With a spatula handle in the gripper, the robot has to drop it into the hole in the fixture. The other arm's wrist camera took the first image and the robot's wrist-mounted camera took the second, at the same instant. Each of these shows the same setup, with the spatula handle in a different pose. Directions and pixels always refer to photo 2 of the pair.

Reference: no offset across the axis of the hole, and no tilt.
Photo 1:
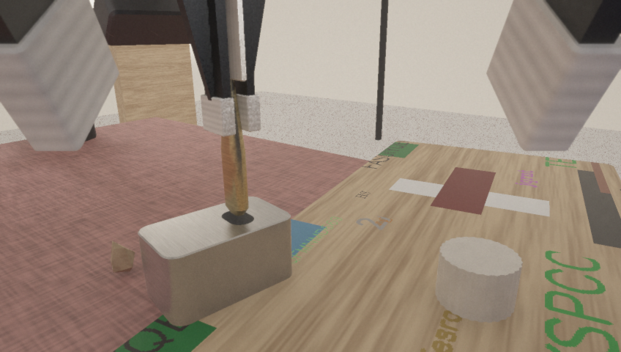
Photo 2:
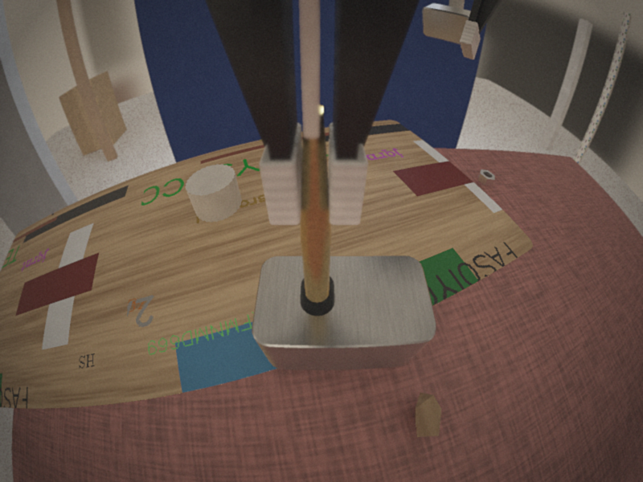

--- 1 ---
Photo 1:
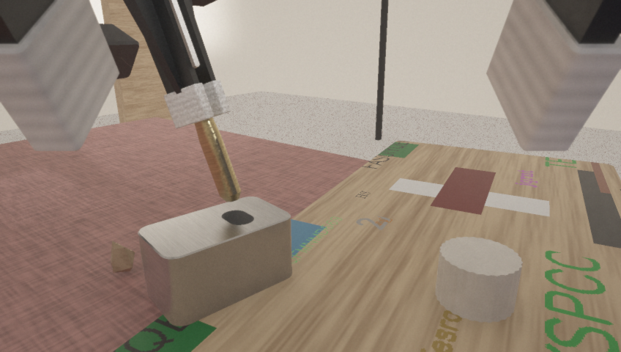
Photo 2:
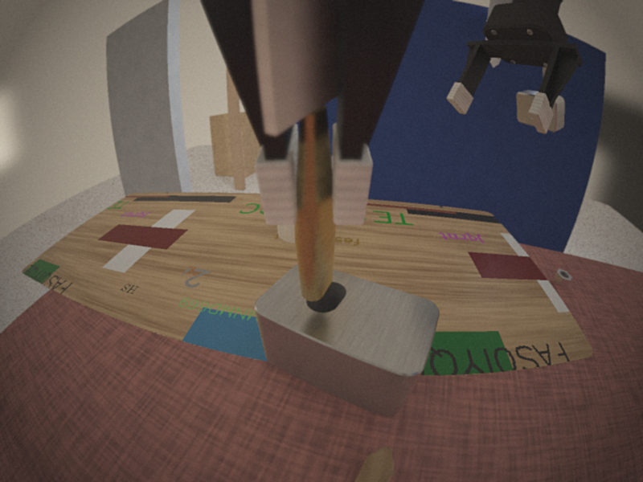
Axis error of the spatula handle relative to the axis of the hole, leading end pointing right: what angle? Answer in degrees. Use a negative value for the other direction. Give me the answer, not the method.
0
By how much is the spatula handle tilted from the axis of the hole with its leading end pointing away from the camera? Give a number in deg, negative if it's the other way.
+19
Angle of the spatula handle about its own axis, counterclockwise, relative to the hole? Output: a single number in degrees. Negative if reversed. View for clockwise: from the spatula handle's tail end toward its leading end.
+2

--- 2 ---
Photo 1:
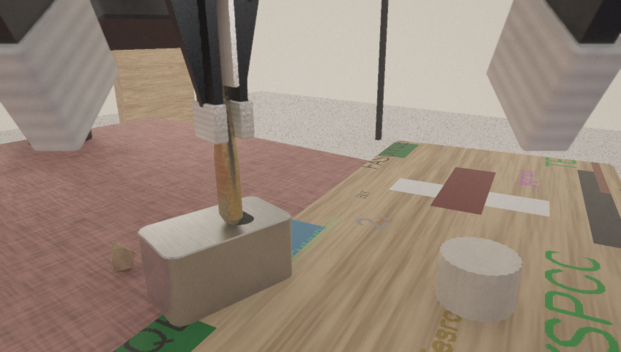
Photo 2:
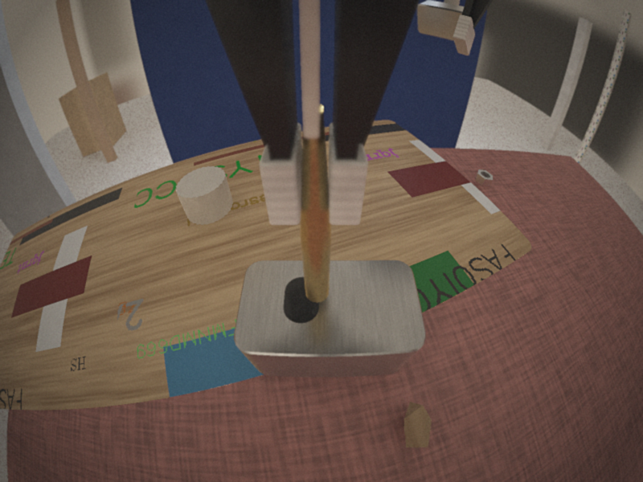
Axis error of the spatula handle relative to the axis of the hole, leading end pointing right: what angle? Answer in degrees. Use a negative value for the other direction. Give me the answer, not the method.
0
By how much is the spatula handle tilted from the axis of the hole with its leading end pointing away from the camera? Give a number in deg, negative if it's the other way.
0
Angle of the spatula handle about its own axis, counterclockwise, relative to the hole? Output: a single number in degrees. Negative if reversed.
0

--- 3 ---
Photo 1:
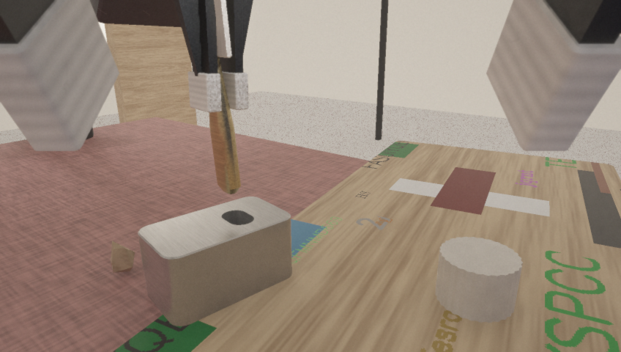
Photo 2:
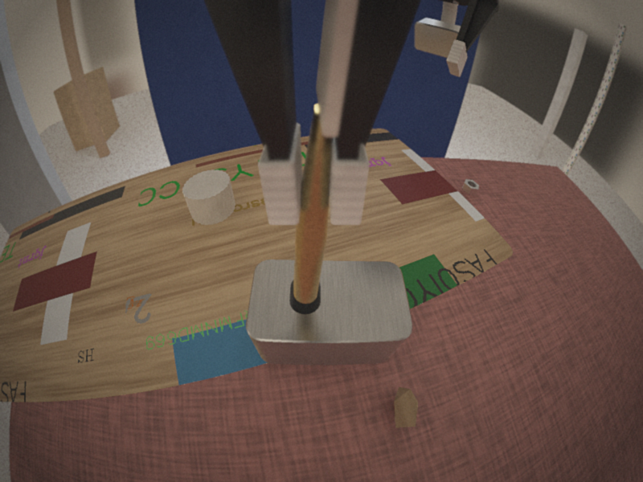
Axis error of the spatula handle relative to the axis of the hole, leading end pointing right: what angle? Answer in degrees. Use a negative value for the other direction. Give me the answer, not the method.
-3
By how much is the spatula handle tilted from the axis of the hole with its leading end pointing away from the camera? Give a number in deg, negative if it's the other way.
0
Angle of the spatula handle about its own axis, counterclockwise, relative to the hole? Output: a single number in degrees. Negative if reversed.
+2
